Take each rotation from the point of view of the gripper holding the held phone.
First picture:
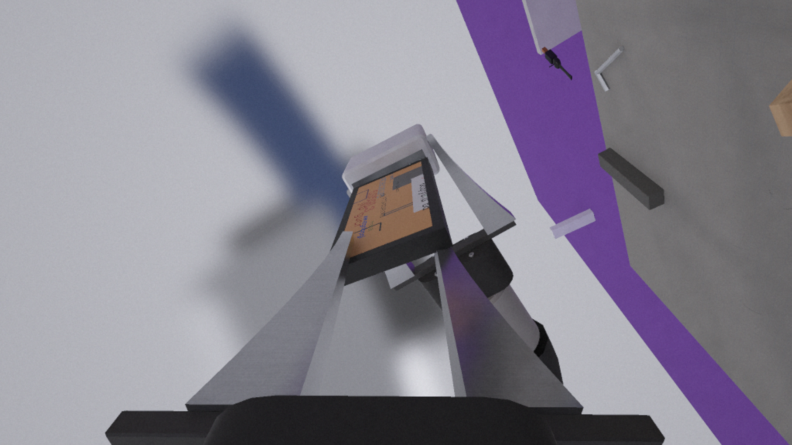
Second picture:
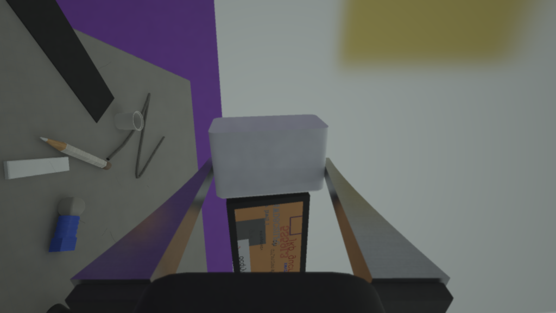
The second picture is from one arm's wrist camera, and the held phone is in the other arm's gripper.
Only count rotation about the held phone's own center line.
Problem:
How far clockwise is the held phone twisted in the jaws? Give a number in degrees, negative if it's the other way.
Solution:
-24
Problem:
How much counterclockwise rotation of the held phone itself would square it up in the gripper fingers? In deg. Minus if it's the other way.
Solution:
-24
